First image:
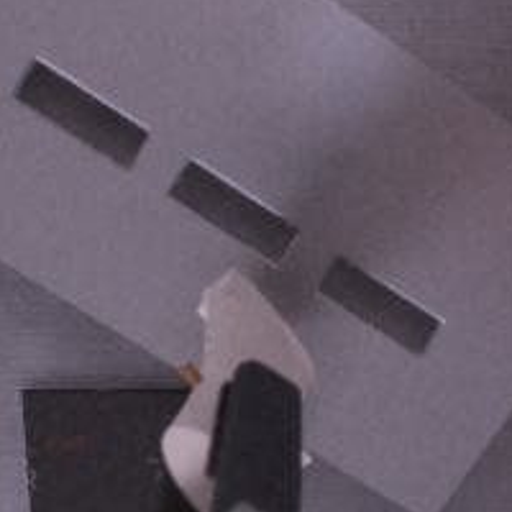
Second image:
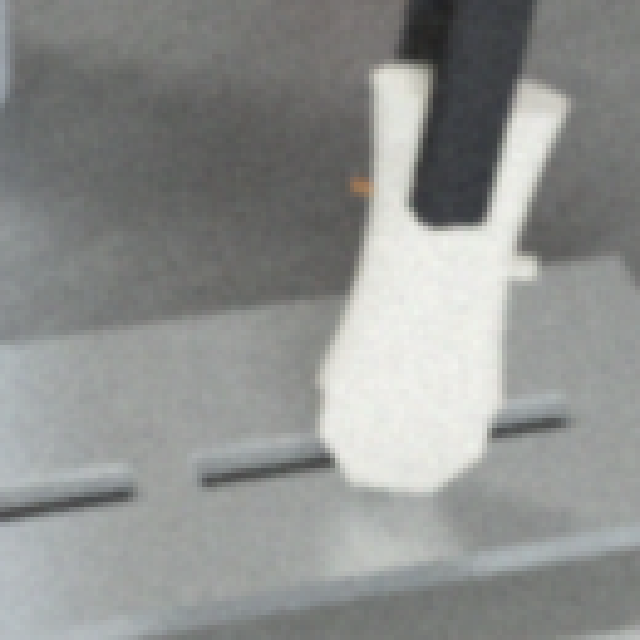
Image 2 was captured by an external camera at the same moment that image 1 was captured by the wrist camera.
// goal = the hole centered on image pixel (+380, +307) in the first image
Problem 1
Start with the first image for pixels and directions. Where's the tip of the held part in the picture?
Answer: (261, 308)

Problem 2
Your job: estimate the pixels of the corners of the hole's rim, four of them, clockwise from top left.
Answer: (339, 256), (442, 323), (419, 356), (316, 290)

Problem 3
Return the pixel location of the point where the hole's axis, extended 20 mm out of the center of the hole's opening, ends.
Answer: (389, 323)

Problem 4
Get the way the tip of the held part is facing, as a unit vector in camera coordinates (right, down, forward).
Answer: [0.02, -0.46, 0.89]

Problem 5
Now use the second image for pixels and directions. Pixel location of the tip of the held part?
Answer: (392, 481)

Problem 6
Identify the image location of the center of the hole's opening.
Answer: (494, 421)

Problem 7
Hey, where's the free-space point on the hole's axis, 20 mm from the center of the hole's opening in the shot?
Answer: (497, 313)

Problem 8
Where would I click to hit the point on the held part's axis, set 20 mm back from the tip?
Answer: (412, 383)

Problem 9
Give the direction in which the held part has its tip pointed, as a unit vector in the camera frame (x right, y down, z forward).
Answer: [-0.27, 0.78, 0.56]

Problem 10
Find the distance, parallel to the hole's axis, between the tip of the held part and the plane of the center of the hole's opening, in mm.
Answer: 1 mm

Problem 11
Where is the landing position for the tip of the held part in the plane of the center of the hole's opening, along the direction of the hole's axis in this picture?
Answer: (392, 487)

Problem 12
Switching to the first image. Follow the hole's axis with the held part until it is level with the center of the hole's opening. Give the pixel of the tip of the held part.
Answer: (261, 307)

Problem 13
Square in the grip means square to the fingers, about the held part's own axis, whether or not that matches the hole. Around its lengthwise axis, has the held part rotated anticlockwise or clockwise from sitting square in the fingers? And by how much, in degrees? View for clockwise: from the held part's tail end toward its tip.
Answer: 16° clockwise

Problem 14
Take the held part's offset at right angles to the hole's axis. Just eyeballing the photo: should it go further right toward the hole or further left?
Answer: It should go further right.

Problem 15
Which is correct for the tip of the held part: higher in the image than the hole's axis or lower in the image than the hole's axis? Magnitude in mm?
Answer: 0 mm

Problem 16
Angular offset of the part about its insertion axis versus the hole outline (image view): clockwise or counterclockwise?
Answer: clockwise

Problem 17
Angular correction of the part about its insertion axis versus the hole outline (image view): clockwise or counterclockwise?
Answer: counterclockwise

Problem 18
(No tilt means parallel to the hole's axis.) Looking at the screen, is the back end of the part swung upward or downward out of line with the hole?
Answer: downward

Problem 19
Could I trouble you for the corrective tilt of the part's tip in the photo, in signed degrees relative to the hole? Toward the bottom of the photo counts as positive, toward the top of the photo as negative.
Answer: +11°

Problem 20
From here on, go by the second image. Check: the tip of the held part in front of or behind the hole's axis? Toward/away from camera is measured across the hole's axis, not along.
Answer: In front

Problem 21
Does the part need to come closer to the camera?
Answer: No.

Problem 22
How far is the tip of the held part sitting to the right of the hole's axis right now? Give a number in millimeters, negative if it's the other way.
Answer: -15

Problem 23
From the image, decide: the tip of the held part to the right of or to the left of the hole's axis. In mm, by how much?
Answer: 15 mm left
